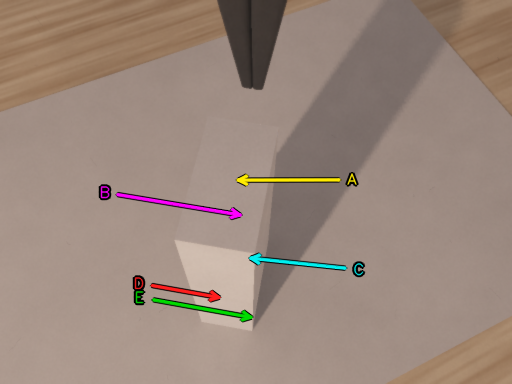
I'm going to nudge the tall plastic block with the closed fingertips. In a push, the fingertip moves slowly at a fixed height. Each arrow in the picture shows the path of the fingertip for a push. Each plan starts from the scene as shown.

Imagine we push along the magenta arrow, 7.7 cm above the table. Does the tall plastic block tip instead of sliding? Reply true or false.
true

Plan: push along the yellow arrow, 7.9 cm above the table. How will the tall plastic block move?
It starts to tip over.
